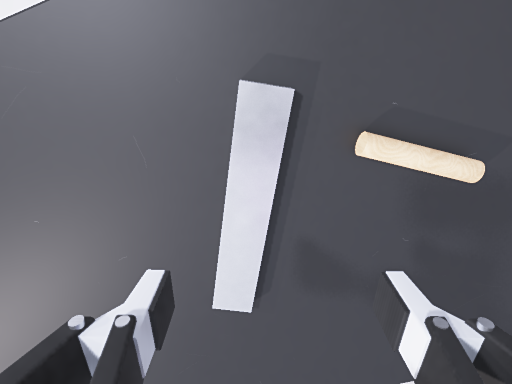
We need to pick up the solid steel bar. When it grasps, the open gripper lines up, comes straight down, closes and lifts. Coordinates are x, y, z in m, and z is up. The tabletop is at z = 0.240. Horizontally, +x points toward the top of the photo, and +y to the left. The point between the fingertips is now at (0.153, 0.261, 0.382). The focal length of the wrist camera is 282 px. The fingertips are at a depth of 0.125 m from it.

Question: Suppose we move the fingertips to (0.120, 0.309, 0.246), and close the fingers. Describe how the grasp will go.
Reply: A finger hits the solid steel bar on the way in.
